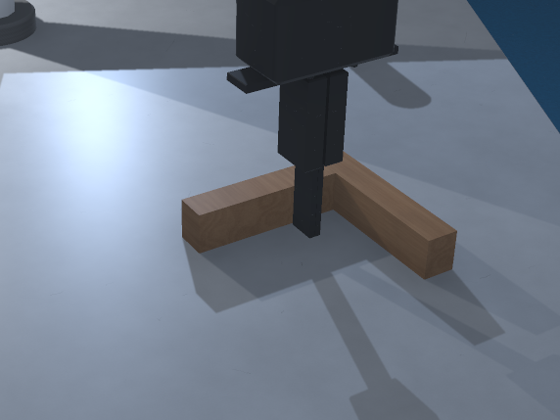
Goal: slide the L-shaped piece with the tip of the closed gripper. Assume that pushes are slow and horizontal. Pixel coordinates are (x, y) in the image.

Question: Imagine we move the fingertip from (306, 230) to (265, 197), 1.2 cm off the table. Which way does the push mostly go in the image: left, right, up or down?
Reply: left

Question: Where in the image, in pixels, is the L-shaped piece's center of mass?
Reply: (323, 208)

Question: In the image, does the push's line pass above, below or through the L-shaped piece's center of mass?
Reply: Below it

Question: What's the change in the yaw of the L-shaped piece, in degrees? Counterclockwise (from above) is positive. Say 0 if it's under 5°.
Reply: -15
